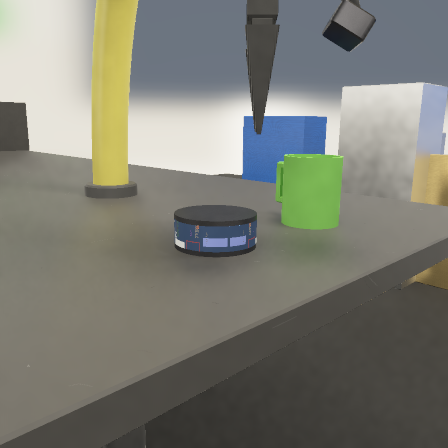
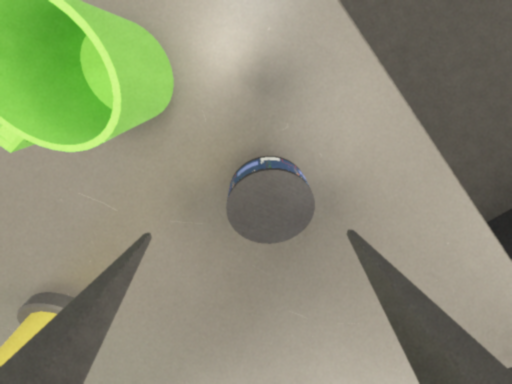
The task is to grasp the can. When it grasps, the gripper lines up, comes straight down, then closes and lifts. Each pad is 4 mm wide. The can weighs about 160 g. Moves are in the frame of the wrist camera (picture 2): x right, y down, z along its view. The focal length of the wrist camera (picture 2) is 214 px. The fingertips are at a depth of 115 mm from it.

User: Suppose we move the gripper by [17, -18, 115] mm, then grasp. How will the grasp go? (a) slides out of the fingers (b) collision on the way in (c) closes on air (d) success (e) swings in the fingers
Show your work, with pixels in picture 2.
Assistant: Open fingertips: [219, 196] and [317, 195]
Their height above the table: 7 mm
Way in: clear.
The fingers overlap it by 28 mm from their tips.
Width at the pads: 84 mm
Once gripped, the pads press on it head-on.
Weight: about 160 g
Center of mass: [269, 200], 1 mm horizontally from the middle of where it's gripped
The pads can hold that.
Answer: d
